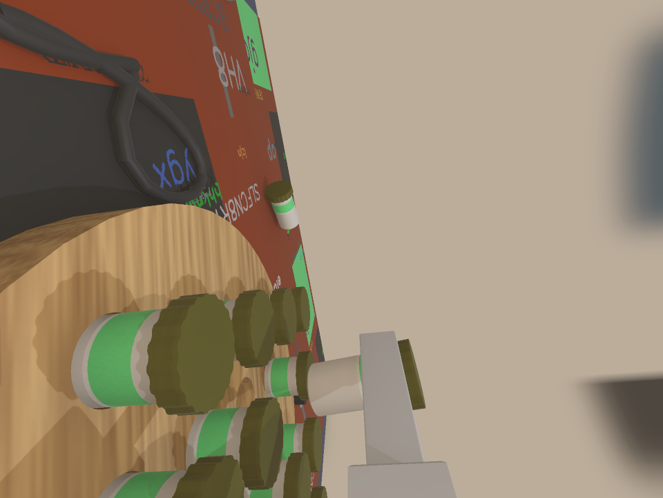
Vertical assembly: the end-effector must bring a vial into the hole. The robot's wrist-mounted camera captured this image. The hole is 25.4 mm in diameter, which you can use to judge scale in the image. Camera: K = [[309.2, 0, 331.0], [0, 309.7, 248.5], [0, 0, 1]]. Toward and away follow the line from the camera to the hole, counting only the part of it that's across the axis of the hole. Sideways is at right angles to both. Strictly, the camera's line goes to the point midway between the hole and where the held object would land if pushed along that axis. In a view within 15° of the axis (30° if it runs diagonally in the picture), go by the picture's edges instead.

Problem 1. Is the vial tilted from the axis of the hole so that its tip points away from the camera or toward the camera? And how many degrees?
Away, 9°

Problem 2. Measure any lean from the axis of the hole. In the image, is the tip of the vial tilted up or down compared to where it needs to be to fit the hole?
down

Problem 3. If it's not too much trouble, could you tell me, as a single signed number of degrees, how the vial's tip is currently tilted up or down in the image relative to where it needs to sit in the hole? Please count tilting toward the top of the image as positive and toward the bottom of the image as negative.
-5°

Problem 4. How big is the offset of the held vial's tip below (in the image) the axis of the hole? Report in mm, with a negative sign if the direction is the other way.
-4

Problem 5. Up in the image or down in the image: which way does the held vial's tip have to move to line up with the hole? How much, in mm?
Down, 4 mm

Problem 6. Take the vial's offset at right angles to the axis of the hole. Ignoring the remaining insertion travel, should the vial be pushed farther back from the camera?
Yes.

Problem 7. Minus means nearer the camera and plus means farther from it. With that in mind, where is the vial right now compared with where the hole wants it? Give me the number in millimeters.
-11 mm
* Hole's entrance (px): (245, 402)
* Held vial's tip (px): (315, 389)
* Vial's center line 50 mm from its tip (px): (414, 372)
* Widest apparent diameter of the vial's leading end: 48 px
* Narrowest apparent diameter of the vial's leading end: 15 px
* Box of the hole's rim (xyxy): [235, 377, 254, 429]
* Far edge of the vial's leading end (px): (322, 388)
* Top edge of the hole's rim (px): (247, 377)
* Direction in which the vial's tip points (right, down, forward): [-0.95, 0.25, 0.20]
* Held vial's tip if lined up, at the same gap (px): (319, 397)
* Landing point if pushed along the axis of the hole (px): (238, 394)
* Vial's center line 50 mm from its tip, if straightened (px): (416, 382)
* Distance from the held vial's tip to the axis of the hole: 11 mm
